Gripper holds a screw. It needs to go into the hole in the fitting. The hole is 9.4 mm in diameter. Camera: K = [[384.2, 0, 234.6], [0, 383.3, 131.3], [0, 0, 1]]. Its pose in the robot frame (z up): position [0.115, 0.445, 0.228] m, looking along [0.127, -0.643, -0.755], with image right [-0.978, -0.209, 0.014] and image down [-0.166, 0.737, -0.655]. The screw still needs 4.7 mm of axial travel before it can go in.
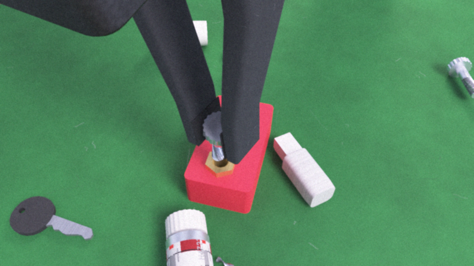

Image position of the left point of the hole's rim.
[213, 160]

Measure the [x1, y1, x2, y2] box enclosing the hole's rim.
[213, 154, 227, 166]

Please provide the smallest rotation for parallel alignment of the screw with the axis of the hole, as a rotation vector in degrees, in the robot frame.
[12, 6, 0]

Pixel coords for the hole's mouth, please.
[220, 160]

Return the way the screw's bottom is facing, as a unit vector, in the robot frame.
[0.11, -0.21, -0.97]

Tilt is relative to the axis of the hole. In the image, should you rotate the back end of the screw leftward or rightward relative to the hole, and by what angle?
Leftward, 3°

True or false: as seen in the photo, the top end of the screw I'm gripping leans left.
False

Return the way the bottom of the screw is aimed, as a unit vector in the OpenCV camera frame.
[-0.07, 0.47, 0.88]

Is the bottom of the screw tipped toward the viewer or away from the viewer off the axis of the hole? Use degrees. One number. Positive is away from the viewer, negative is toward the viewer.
13

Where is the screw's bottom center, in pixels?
[218, 155]

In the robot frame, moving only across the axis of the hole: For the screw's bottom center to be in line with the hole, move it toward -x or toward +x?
-x

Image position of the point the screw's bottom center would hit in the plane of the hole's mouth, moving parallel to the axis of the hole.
[218, 160]

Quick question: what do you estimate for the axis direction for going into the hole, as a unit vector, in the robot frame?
[0.00, 0.00, -1.00]
